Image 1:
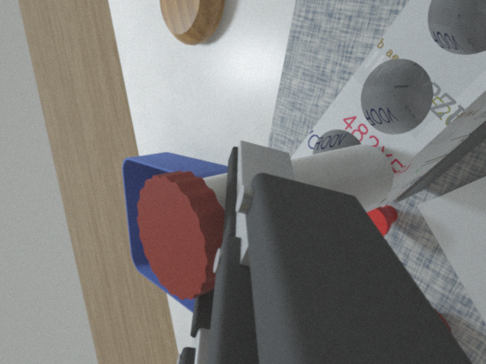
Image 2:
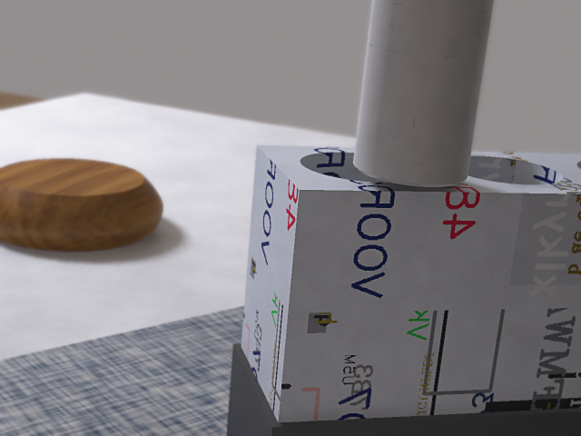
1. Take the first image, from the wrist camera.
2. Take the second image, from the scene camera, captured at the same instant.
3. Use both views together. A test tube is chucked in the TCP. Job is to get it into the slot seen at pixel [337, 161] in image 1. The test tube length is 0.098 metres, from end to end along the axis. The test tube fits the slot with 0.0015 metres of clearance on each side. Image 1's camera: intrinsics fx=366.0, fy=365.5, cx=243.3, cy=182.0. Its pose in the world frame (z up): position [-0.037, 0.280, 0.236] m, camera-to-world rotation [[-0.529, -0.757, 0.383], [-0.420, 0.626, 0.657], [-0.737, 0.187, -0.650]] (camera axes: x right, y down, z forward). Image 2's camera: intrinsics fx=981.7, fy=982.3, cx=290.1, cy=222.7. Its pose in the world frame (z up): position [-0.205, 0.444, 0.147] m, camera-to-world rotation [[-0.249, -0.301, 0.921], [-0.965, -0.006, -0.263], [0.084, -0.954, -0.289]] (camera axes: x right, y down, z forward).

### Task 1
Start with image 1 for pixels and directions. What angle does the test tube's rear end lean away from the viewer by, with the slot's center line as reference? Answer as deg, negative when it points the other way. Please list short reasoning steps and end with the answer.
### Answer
If it were straight, the test tube would be seen about 32° from end-on
It's seen about 31° from end-on
Its rear end leans 32 - 31 = 1° toward the viewer, so its leading end points away from the viewer
So: -1
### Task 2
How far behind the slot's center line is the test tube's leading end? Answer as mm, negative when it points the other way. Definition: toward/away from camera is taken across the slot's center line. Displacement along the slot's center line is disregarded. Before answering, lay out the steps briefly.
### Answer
Image 1: leading end at (364, 174), slot at (337, 161)
Image 2: leading end at (409, 173), slot at (360, 166)
Let g be the gap along the axis, d the offset away from image 1's camera, and s the offset downward in image 1
s ≈ 9.1 mm
In image 1 it looks -9.5 mm out along the axis: 0.57 g + 0.82 d - 0.04 s = -9.5
In image 2 it looks -0.4 mm out along the axis: 0.97 g + 0.03 d - 0.22 s = -0.4
Solving: g = 2.0 mm, d = -12.6 mm
So: -12.6
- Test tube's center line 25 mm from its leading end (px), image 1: (331, 185)
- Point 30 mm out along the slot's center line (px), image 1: (295, 172)
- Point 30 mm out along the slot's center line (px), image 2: (374, 40)
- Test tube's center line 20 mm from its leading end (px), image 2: (421, 86)
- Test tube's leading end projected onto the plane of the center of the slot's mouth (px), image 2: (408, 181)
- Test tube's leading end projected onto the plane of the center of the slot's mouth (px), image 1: (367, 173)
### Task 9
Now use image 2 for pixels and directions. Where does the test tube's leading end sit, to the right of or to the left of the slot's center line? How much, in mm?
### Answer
Right, 11.5 mm
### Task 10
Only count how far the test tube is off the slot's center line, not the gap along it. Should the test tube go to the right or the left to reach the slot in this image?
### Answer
The left
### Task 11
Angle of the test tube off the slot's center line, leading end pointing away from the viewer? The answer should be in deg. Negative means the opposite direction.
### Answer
0
